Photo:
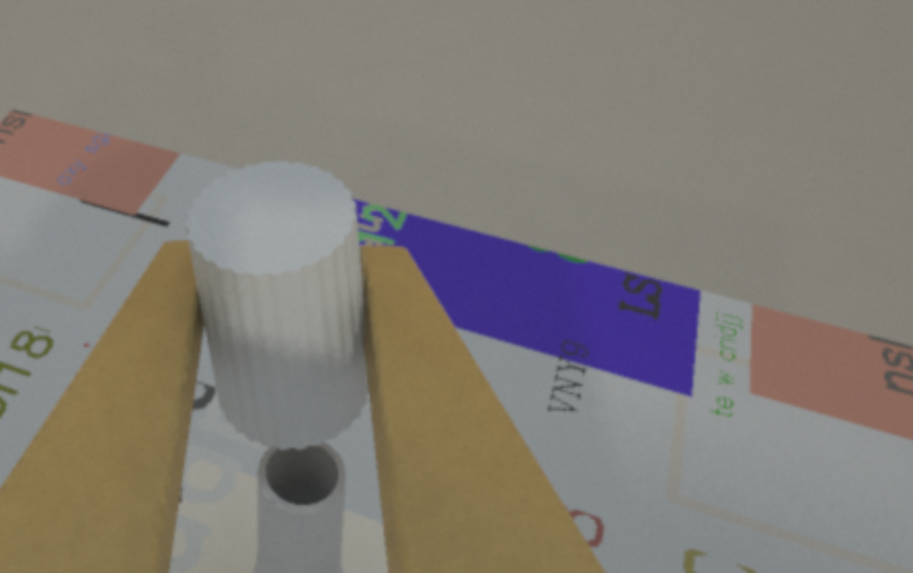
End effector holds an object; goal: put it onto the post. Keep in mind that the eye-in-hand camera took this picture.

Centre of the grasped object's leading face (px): (293, 384)
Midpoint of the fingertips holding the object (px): (284, 267)
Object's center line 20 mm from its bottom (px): (275, 249)
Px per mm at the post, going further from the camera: 7.6
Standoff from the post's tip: 12 mm
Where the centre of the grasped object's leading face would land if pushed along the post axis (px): (291, 454)
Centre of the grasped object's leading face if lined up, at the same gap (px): (304, 401)
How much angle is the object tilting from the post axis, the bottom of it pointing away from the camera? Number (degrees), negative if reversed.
0
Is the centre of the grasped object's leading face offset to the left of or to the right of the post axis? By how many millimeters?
Left, 1 mm
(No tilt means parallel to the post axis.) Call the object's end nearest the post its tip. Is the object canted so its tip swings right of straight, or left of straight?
Right
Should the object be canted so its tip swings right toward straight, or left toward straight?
Left
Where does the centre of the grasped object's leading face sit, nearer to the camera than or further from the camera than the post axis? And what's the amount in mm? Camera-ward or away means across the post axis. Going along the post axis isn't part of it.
Further, 2 mm
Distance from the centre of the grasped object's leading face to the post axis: 3 mm
